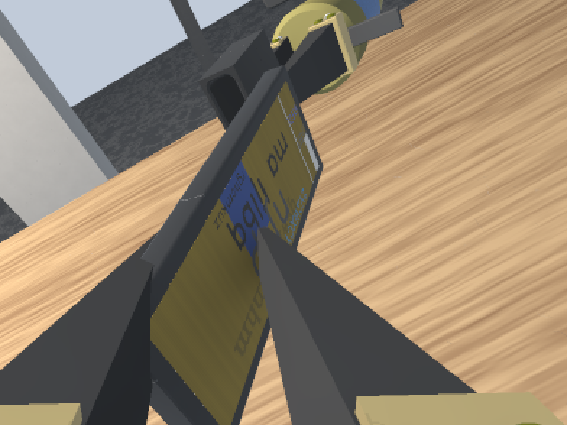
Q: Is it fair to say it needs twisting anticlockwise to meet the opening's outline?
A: Yes

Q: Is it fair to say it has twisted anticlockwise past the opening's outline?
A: No

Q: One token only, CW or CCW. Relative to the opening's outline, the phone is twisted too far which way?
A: CW

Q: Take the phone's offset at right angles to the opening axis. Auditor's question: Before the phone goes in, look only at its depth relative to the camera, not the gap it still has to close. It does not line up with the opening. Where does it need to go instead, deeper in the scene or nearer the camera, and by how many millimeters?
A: Deeper in the scene, 18.7 mm

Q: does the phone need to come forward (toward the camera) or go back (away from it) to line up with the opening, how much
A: back, 18.7 mm

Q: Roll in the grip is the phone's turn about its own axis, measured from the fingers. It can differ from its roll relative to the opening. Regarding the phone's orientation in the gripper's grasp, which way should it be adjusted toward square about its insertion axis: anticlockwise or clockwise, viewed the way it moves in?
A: Clockwise

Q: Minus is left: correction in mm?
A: -17.1 mm

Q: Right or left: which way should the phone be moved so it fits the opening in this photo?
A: left
